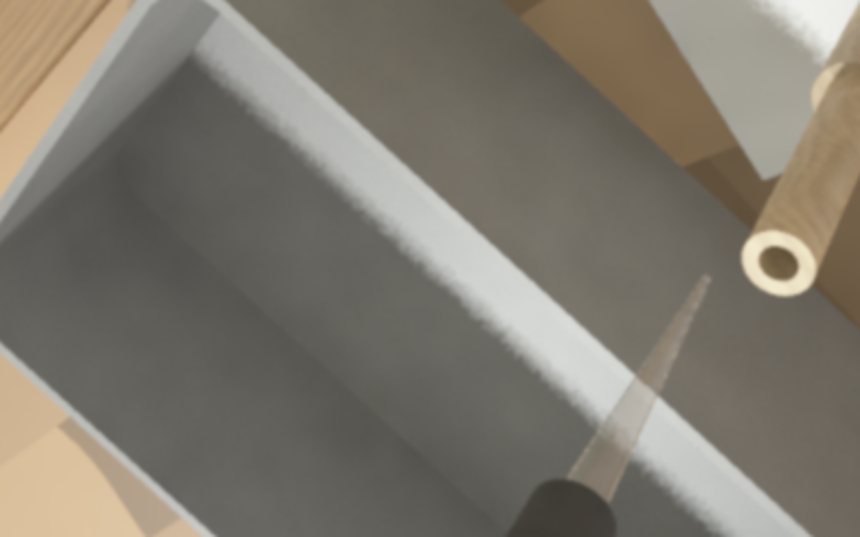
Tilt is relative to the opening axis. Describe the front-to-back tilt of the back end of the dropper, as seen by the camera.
Leaning toward the camera
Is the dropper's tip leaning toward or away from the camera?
It's leaning away from the camera.
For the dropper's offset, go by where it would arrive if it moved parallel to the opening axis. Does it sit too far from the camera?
No.
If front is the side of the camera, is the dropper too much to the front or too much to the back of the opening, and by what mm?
Too much to the front, 4.1 mm.
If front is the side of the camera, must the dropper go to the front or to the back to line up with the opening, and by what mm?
To the back, 4.1 mm.
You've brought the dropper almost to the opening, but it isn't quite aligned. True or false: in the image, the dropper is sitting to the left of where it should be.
True
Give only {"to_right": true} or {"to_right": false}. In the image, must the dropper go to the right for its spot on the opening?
{"to_right": true}
